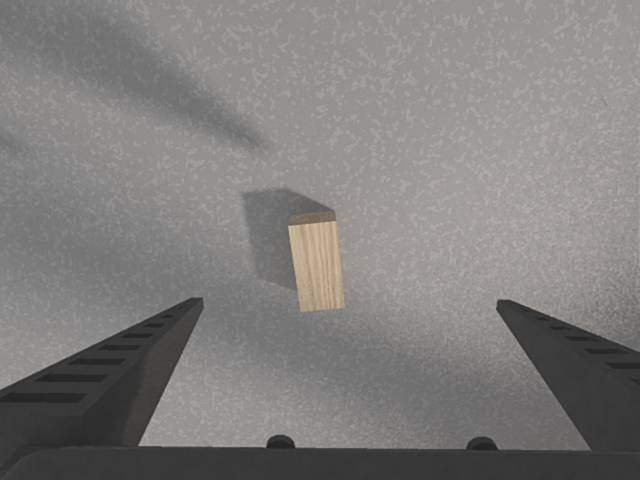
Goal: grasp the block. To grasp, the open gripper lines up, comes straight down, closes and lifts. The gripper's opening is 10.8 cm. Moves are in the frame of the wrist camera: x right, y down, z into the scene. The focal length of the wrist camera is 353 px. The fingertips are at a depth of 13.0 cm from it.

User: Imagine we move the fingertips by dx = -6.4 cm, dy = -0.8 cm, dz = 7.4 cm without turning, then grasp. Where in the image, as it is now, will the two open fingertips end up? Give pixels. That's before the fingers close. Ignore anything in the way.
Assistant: (134, 265) and (321, 266)

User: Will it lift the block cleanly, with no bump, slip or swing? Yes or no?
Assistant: No

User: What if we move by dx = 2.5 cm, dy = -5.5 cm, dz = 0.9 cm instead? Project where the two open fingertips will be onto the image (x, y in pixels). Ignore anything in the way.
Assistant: (273, 159) and (547, 160)

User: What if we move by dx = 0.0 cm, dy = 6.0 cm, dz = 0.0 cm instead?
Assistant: (203, 463) and (496, 466)
